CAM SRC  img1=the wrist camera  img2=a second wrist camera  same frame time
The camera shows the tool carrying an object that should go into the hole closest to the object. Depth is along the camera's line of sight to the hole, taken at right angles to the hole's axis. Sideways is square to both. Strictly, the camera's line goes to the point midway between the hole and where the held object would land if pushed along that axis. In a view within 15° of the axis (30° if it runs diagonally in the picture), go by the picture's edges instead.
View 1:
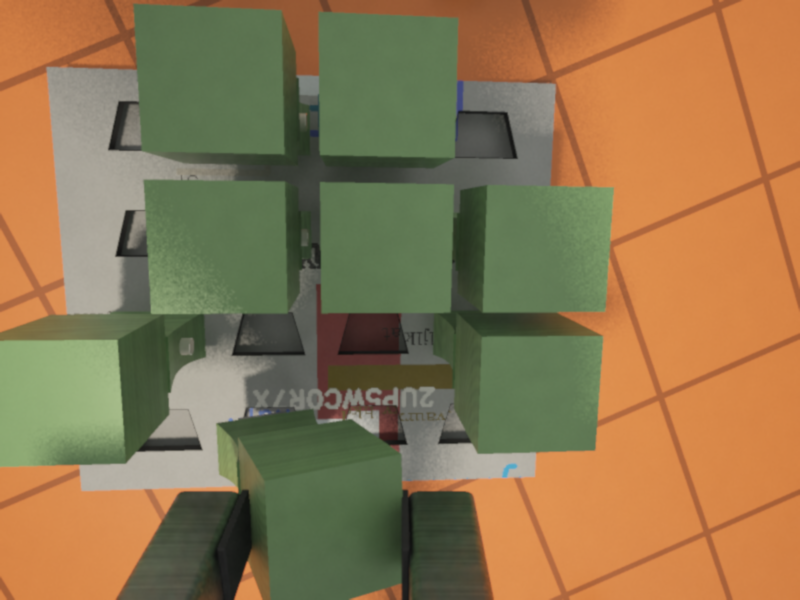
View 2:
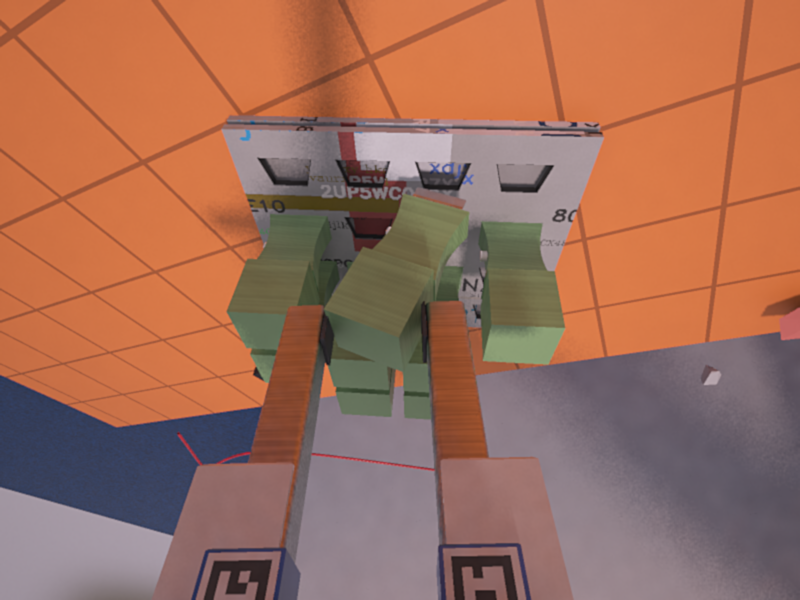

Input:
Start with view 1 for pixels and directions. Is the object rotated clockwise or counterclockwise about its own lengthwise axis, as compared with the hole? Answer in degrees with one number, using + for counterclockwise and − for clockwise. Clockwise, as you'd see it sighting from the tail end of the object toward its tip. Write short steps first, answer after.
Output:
Across its tip, its midline runs from (229, 439) to (294, 428)
Matched to the hole, that would run from (229, 438) to (294, 429)
So it's rolled about 1° counterclockwise
=> 1

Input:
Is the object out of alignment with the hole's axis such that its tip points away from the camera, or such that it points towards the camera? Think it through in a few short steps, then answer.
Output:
Tip at (262, 434)
50 mm back along its center line: (310, 497)
If it were straight, that would be at (225, 529)
The difference has a component of 47.7 px towards the camera
At about 4.45 px/mm, that's 47.7 / 4.45 = 10.7 mm
Its tail end leans asin(10.7 / 50) = 12° that way, so its tip points away from the camera
=> away

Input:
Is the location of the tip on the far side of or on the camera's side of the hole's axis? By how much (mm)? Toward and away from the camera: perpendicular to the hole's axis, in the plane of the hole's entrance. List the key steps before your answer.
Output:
View 1: tip at (262, 434), hole at (270, 427)
View 2: tip at (442, 204), hole at (442, 176)
Let g be the gap along the axis, d the offset away from view 1's camera, and s the offset to the right in view 1
s ≈ -1.6 mm
In view 1 it looks 2.3 mm out along the axis: 0.4 g + 0.92 d + 0.01 s = 2.3
In view 2 it looks 10.7 mm out along the axis: 0.59 g - 0.74 d - 0.31 s = 10.7
Solving: g = 13.2 mm, d = -3.2 mm
=> camera's side, 3.2 mm
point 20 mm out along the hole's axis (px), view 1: (260, 455)
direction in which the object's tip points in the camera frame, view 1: [-0.43, -0.05, 0.90]
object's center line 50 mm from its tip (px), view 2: (389, 299)
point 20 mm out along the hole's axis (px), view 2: (441, 208)
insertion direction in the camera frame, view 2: [0.08, -0.79, 0.61]
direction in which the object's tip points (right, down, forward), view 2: [0.42, -0.78, 0.47]
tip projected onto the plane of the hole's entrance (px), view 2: (442, 183)
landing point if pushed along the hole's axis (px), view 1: (269, 417)

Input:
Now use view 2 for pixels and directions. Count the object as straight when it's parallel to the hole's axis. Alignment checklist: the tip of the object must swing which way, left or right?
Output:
left
